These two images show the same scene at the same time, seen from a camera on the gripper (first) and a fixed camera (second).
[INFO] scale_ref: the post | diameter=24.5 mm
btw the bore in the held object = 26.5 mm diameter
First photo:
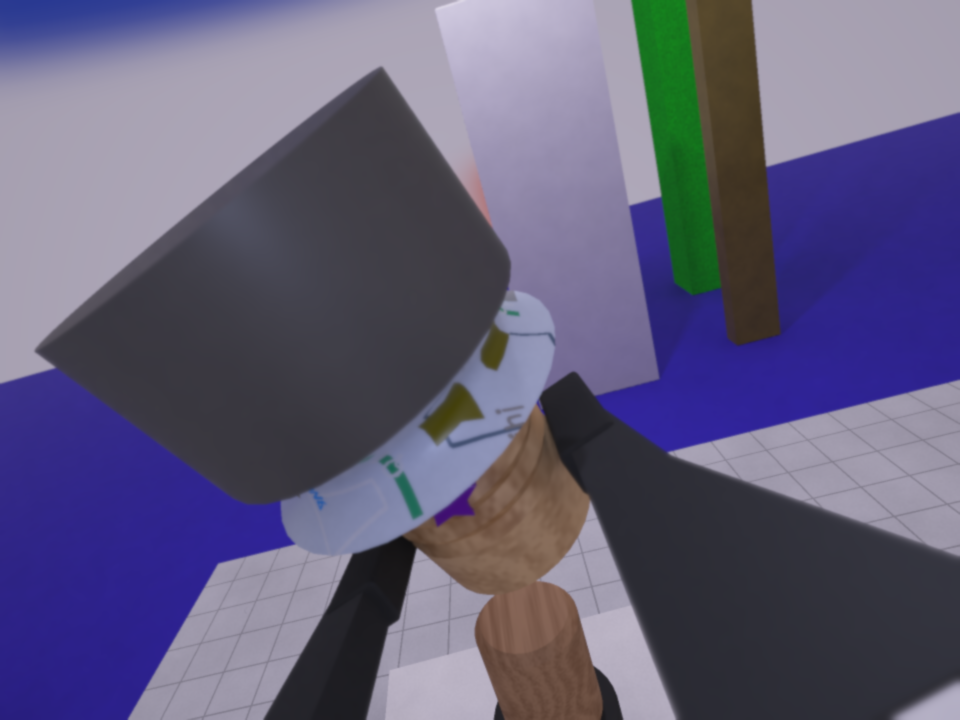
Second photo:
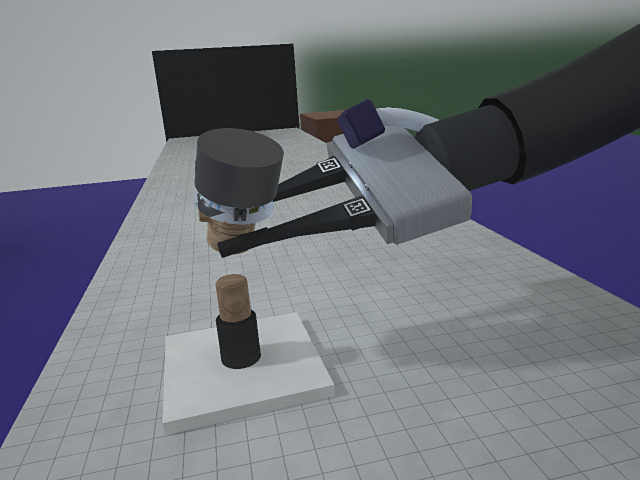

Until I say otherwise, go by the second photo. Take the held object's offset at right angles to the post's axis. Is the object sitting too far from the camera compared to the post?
Yes
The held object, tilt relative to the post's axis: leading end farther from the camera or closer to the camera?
farther
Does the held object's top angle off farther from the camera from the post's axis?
no
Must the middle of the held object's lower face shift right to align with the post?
no
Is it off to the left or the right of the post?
right
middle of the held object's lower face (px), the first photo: [514, 513]
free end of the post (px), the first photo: [523, 614]
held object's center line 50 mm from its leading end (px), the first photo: [354, 345]
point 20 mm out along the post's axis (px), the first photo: [501, 547]
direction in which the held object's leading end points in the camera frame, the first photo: [0.55, 0.68, 0.49]
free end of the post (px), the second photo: [231, 279]
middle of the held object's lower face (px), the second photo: [229, 240]
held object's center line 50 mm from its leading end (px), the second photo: [236, 183]
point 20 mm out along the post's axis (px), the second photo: [227, 255]
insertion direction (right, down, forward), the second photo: [0.06, 0.94, 0.33]
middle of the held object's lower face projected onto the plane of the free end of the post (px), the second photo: [234, 276]
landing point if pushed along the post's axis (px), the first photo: [546, 619]
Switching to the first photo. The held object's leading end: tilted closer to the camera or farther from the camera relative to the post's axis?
farther
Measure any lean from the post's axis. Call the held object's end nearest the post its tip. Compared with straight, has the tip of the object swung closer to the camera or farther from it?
farther
